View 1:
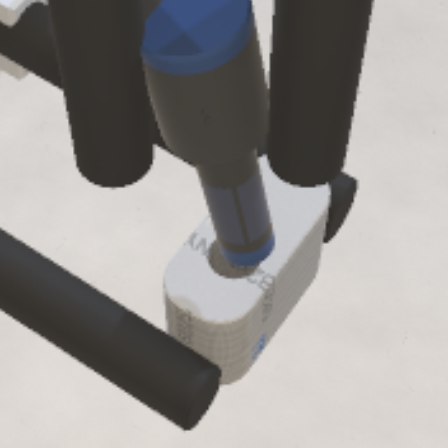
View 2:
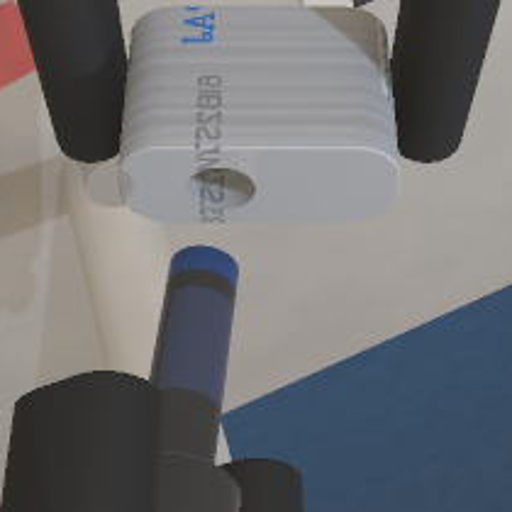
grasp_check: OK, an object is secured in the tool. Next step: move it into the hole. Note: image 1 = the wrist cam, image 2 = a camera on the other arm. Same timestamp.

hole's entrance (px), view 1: x=234, y=255
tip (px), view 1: x=247, y=242
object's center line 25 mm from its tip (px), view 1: x=225, y=155
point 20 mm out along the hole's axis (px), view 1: x=236, y=193
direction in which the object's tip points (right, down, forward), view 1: [0.17, 0.51, 0.84]
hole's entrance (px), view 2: x=220, y=189
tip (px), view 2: x=204, y=268
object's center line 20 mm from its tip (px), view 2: x=185, y=391
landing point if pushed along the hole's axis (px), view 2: x=206, y=205
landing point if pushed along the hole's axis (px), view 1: x=245, y=274
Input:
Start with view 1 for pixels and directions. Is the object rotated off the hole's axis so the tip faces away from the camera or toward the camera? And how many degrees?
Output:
0°
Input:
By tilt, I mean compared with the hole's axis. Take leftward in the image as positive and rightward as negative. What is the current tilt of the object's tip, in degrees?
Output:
-9°
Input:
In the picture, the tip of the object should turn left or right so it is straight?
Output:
left
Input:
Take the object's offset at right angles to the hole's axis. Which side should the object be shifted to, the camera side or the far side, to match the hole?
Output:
The far side, 3.7 mm.
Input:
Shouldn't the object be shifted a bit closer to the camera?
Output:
No
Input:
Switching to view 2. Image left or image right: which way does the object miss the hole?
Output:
Image left
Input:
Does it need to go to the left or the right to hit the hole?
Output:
right
